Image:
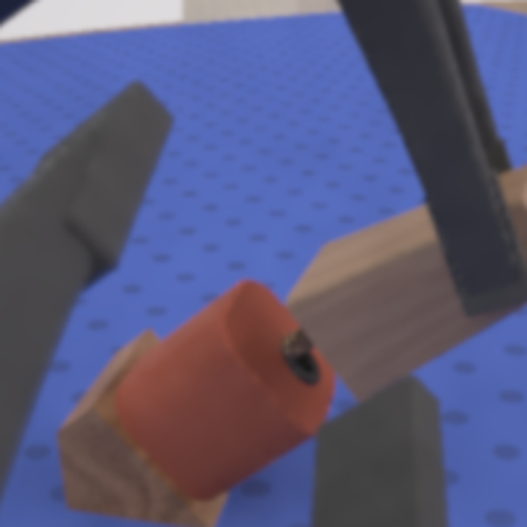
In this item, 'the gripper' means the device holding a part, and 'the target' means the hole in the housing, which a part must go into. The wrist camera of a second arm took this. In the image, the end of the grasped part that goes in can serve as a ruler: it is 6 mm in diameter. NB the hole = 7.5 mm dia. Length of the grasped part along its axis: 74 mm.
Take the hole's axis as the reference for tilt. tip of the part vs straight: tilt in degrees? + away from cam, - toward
+10°
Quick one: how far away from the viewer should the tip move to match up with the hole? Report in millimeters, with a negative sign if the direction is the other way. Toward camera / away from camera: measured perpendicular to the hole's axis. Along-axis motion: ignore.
+6
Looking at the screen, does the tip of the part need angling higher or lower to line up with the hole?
Lower
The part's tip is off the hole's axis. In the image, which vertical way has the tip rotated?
Up
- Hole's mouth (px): (303, 358)
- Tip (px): (288, 346)
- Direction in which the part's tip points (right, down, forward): [-0.78, 0.41, 0.47]
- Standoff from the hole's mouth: 2 mm
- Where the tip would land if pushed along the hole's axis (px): (284, 350)
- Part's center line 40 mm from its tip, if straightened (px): (419, 255)
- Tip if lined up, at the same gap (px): (308, 355)
